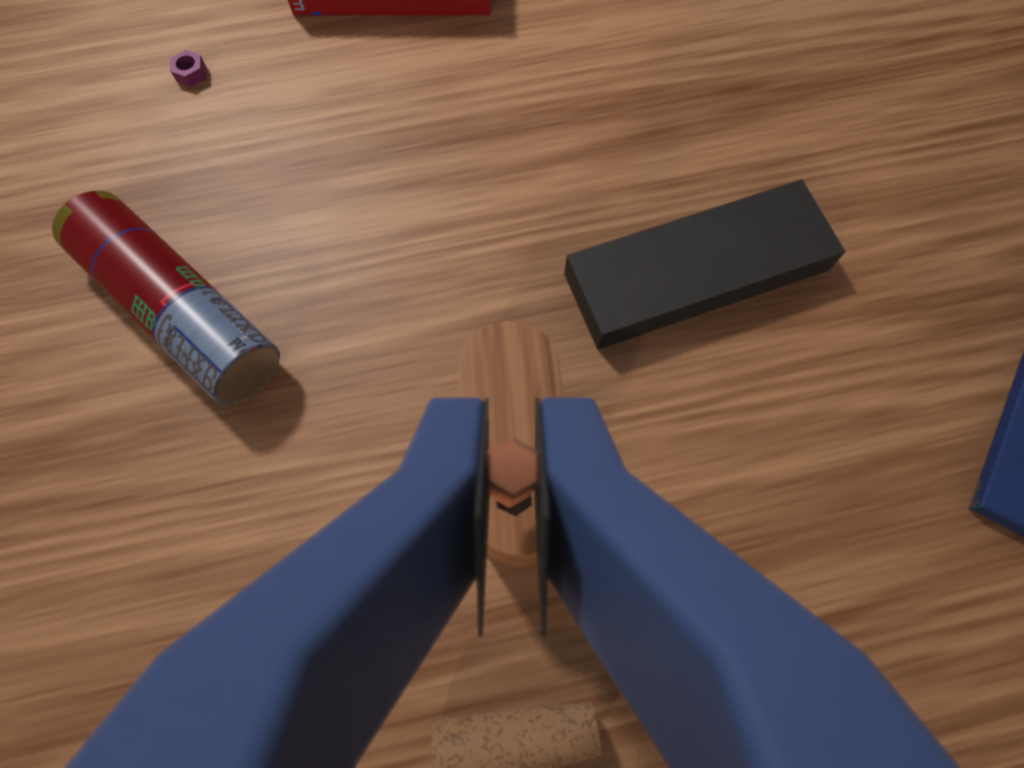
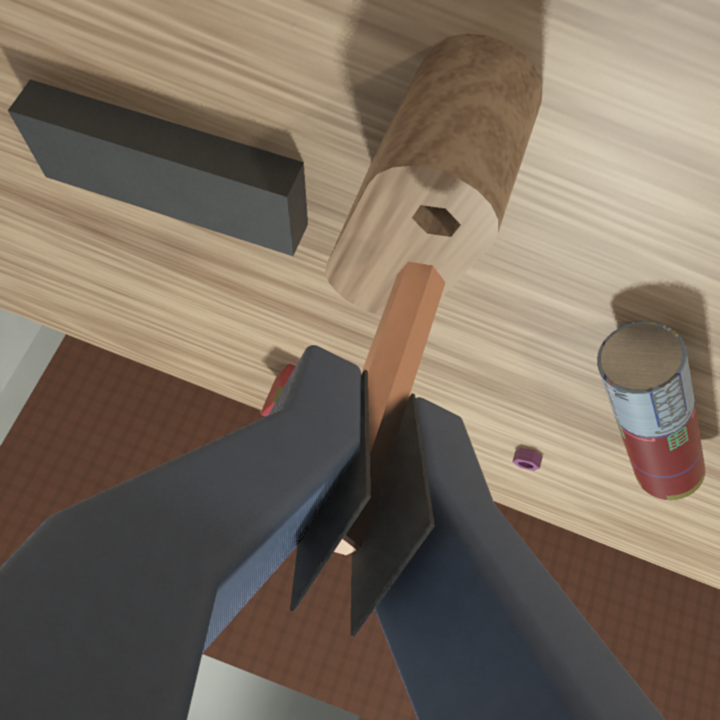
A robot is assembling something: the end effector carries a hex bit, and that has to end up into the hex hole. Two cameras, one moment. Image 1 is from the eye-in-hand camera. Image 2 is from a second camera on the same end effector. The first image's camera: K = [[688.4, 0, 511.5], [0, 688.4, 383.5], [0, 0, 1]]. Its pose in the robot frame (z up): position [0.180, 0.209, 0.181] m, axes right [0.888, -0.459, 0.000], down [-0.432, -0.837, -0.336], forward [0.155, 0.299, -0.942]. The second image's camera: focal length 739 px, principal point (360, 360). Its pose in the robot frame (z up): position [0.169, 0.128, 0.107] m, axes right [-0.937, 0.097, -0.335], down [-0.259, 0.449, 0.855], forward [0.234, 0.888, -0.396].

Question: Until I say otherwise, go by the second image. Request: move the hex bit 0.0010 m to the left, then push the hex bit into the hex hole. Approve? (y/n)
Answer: No. Swing the hex bit's rear end 8° further from the camera, pivoting on its tip. Roll it 5° anticlockwise, as seen from its rear end. Then make that move, and push it straight in.
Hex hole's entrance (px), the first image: (514, 495)
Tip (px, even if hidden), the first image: (509, 487)
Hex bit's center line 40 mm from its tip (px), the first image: (512, 472)
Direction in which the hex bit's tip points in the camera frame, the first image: [-0.02, 0.20, 0.98]
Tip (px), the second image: (422, 276)
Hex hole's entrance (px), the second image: (436, 221)
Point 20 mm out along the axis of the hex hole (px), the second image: (399, 317)
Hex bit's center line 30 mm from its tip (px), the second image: (370, 428)
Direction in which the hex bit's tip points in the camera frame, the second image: [0.30, -0.80, 0.52]
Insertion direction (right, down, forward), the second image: [0.34, -0.85, 0.40]
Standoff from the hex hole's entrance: 0.0113 m
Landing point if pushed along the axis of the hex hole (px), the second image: (441, 223)
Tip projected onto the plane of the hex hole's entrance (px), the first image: (509, 497)
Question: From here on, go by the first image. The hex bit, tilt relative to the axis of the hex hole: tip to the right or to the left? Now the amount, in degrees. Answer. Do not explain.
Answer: Left, 1°
